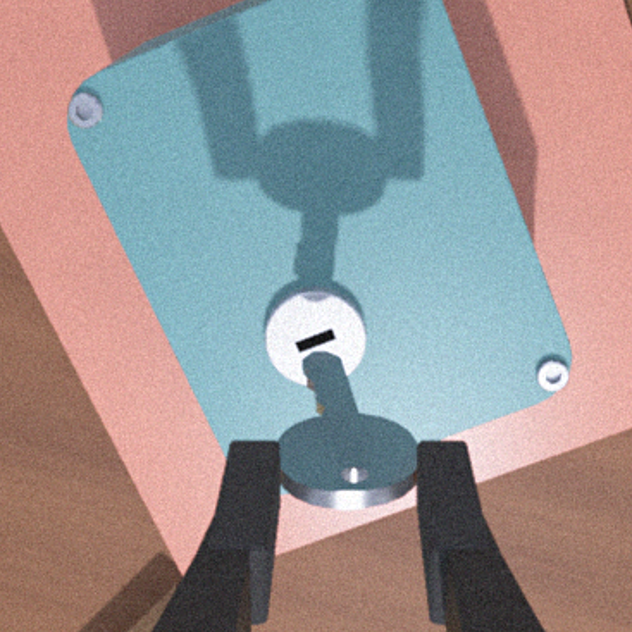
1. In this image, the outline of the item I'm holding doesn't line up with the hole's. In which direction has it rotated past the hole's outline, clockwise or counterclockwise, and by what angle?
Clockwise, 22°.
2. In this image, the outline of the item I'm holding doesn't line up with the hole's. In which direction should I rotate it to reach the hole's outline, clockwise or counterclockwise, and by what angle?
Counterclockwise, 22°.
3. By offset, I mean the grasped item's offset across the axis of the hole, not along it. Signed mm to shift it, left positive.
0.8 mm
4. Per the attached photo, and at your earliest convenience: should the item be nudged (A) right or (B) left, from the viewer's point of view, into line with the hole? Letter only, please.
B
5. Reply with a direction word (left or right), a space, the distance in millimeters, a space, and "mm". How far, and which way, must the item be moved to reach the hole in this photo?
left 0.8 mm
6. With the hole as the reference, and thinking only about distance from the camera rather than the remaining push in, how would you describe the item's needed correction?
Further from the camera
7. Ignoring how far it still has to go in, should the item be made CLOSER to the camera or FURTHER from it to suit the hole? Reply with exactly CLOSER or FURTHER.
FURTHER
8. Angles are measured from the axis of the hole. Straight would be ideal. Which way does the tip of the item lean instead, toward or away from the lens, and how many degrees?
Toward the lens, 4°
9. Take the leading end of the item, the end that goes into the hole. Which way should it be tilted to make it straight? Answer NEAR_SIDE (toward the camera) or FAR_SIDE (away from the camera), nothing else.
FAR_SIDE
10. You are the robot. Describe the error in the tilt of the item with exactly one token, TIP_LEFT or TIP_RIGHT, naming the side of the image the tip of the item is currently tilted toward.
TIP_LEFT
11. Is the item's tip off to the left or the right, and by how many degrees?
The left, 9°
